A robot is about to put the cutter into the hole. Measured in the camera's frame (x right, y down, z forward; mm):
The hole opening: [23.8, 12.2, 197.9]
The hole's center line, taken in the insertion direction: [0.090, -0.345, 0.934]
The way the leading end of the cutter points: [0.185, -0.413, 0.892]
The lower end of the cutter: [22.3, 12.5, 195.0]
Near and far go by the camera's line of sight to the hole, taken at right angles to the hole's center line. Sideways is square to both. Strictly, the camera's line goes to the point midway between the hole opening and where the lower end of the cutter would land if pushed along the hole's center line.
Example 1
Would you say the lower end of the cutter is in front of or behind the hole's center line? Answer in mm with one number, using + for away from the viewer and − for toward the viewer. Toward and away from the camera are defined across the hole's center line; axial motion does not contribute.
-0.8
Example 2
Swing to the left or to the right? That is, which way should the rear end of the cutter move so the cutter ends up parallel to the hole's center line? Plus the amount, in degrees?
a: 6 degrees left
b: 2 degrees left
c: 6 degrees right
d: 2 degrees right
c
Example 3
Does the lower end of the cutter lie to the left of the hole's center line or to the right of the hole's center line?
left
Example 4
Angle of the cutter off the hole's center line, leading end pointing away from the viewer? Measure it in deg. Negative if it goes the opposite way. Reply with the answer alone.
-4
